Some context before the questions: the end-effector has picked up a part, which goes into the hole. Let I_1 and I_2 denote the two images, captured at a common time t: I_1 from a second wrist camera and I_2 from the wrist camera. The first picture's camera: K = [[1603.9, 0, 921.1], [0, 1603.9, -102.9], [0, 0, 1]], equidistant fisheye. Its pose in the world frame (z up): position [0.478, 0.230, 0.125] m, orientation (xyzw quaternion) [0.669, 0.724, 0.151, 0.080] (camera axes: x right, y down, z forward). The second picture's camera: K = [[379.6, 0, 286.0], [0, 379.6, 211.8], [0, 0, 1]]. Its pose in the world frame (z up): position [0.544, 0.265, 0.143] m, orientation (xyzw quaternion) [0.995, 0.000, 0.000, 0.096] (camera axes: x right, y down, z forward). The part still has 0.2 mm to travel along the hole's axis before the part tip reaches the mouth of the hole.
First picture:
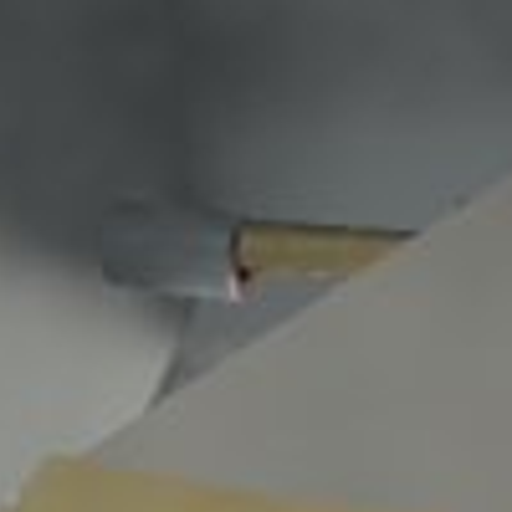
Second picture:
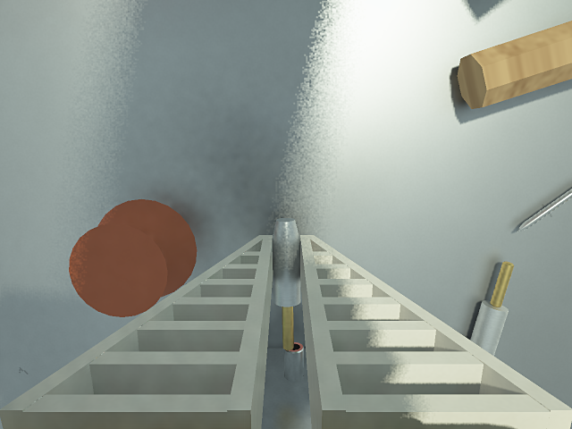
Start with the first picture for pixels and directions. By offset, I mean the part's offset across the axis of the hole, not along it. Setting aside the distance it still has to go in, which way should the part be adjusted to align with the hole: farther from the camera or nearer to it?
Farther
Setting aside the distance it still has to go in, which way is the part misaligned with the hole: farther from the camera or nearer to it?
Nearer
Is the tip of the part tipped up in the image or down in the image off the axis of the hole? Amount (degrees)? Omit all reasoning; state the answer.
down, 1°
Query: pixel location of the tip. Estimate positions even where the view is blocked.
(240, 243)
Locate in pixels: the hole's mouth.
(245, 257)
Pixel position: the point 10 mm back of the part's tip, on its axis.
(361, 253)
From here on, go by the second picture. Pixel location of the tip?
(288, 348)
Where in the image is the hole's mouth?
(294, 346)
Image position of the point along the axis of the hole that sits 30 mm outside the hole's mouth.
(294, 267)
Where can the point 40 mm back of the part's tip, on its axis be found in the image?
(285, 239)
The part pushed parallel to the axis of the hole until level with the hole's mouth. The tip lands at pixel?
(288, 348)
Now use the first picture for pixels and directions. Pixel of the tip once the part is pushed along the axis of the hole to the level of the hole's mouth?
(238, 243)
